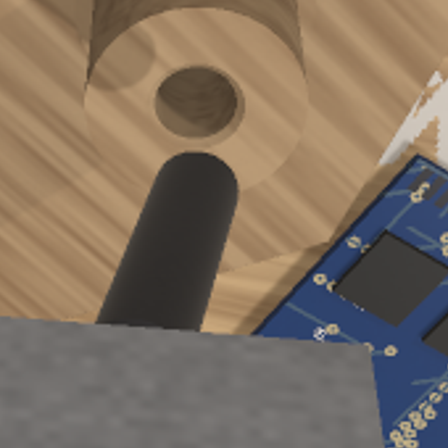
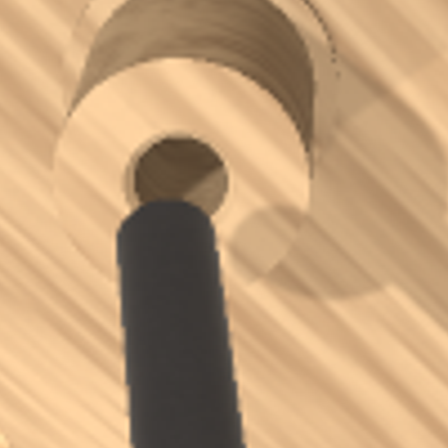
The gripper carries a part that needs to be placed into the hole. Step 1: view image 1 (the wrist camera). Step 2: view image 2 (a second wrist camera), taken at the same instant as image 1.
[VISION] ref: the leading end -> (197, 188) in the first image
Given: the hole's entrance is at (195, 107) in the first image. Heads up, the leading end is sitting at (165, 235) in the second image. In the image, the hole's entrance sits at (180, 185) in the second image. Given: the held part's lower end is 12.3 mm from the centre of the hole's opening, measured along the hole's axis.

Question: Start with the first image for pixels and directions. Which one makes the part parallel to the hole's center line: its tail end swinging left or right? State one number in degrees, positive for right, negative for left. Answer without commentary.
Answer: 7.5
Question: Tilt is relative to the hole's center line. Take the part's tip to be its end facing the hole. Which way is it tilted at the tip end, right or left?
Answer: right
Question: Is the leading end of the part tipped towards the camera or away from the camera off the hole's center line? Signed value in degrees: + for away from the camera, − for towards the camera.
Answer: 11.5
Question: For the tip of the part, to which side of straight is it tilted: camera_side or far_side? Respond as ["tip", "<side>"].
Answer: ["tip", "far_side"]
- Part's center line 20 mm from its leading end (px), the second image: (183, 406)
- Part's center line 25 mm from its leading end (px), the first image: (155, 305)
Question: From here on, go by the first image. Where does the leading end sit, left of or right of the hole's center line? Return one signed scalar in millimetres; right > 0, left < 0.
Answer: 0.1
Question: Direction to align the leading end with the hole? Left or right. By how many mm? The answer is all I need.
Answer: Left, 0.1 mm
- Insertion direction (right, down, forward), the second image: [0.11, -0.58, 0.81]
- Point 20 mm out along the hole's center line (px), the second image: (158, 295)
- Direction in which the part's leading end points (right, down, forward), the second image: [-0.04, -0.72, 0.69]
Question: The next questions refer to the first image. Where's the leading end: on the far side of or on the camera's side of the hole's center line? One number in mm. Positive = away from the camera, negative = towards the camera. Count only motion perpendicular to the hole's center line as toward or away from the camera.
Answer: 1.2
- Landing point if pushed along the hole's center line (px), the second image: (178, 171)
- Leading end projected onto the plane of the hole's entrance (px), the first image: (196, 118)
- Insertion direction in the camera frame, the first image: [0.11, -0.58, 0.81]
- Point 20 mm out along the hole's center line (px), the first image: (197, 224)
